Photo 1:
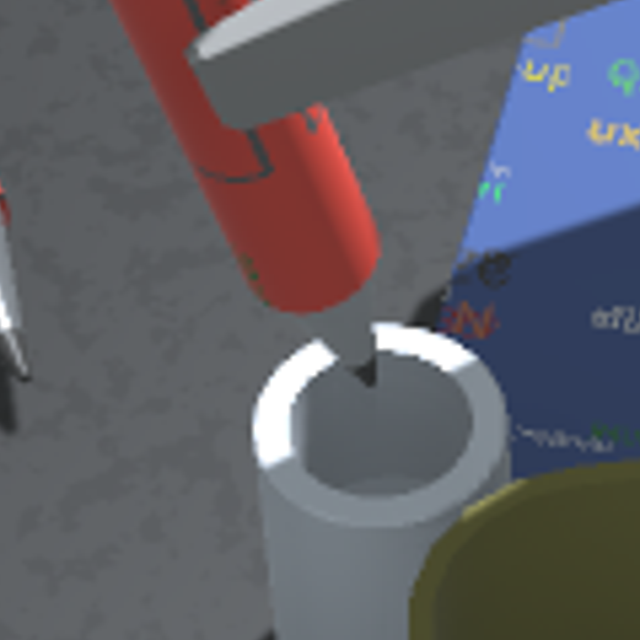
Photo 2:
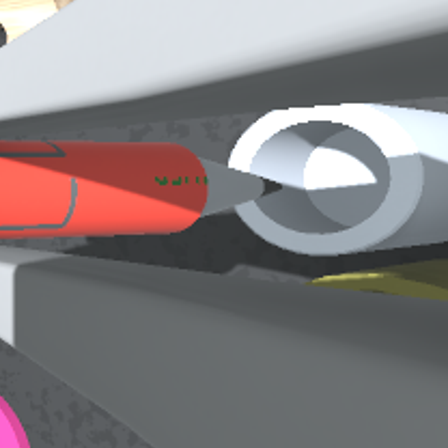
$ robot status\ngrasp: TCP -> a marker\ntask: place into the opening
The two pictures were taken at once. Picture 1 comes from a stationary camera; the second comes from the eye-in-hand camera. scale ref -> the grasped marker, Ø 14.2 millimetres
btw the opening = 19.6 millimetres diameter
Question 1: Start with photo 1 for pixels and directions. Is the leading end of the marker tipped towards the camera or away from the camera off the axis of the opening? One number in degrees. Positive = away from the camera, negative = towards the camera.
4.5
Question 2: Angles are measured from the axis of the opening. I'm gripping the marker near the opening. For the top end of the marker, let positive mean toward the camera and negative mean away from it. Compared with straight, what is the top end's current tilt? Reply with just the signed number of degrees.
4.5
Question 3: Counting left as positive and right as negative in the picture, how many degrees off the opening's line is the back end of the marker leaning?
11.6°
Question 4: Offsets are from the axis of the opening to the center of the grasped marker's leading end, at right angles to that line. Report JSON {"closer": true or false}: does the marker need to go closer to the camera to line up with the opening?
{"closer": false}
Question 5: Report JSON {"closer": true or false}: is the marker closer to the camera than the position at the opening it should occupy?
{"closer": true}
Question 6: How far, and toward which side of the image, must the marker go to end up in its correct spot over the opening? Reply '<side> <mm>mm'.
right 0.6mm
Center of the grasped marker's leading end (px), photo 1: (370, 381)
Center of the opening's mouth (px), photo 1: (380, 423)
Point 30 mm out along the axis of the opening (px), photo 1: (364, 240)
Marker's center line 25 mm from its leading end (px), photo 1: (308, 248)
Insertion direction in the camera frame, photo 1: [0.02, 0.54, 0.84]
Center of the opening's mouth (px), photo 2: (313, 177)
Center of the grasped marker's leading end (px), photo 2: (277, 186)
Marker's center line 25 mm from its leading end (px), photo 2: (160, 187)
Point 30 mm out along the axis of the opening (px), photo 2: (221, 177)
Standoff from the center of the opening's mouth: 9.6 mm
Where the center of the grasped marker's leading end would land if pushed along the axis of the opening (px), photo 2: (305, 186)
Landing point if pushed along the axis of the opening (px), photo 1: (375, 438)
